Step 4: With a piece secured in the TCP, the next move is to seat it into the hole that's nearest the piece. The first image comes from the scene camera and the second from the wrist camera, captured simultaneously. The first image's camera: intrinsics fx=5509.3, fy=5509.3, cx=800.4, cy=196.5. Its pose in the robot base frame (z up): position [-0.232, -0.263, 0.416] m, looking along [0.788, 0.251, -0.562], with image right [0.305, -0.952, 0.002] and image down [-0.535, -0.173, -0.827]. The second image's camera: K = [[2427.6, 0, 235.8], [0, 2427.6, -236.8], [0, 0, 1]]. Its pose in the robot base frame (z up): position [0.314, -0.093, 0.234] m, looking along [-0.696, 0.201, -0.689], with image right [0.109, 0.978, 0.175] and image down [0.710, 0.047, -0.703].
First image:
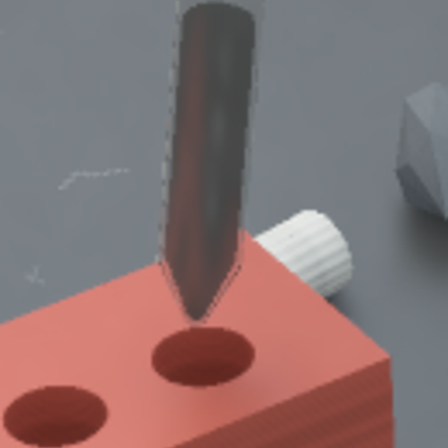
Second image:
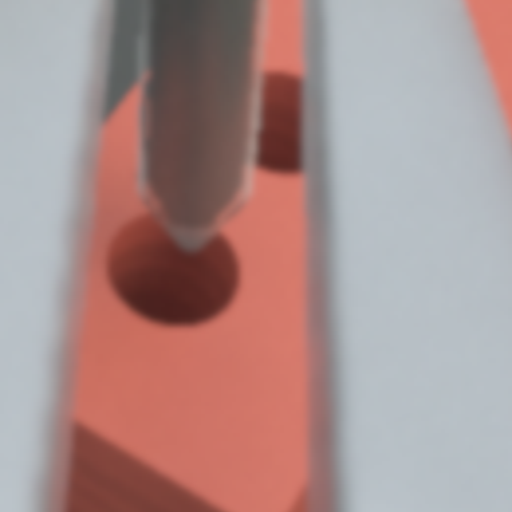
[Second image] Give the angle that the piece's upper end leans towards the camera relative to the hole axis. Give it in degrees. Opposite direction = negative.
+3
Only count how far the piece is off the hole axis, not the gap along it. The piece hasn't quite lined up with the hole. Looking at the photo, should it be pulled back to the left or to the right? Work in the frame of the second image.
It should be pulled back to the left.
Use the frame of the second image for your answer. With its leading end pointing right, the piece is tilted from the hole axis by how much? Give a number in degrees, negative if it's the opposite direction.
+7
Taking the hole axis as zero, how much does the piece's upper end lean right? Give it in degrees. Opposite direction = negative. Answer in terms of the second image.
-7
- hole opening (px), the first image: [203, 356]
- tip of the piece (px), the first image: [195, 320]
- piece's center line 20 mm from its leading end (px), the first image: [207, 170]
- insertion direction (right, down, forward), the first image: [0.00, 0.83, 0.56]
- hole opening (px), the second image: [173, 267]
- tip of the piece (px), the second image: [191, 238]
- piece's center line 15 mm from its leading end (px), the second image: [197, 126]
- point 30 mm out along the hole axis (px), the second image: [238, 35]
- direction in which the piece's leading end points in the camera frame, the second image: [-0.05, 0.70, 0.71]
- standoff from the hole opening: 4.5 mm
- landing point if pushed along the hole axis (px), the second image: [182, 269]
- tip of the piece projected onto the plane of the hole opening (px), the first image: [197, 354]
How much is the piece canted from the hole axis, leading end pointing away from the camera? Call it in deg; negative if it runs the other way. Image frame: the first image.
+3
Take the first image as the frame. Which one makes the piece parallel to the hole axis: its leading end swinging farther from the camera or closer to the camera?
closer
